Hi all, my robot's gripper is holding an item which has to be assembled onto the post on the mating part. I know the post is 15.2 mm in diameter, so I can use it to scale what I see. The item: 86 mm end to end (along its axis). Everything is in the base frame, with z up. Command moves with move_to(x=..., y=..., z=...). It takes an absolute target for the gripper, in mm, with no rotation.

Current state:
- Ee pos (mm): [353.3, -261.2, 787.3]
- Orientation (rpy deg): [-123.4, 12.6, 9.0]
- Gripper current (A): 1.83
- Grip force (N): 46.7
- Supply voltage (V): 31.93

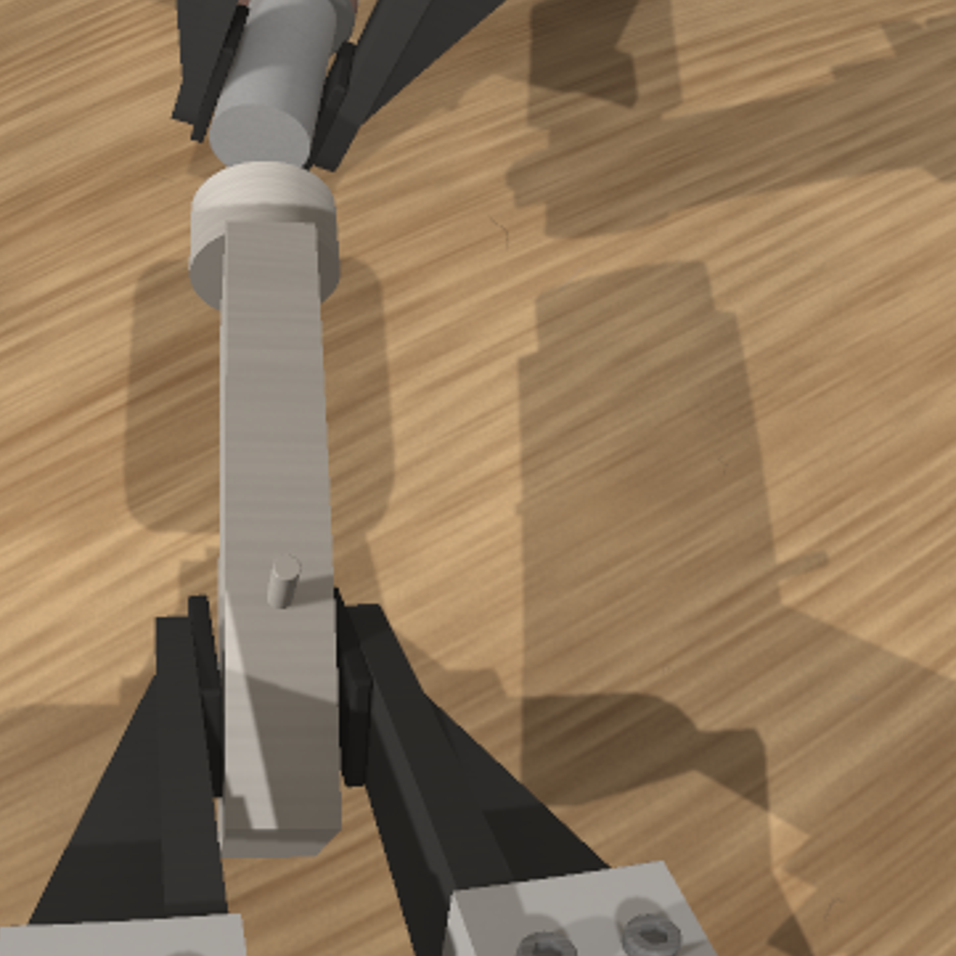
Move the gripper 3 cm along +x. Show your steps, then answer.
Now at [353.3, -261.2, 787.3]
Move by [30.0, 0.0, 0.0]
x: 353.3 + 30.0 = 383.3
y: -261.2 + 0.0 = -261.2
z: 787.3 + 0.0 = 787.3
Answer: move_to(x=383.3, y=-261.2, z=787.3)
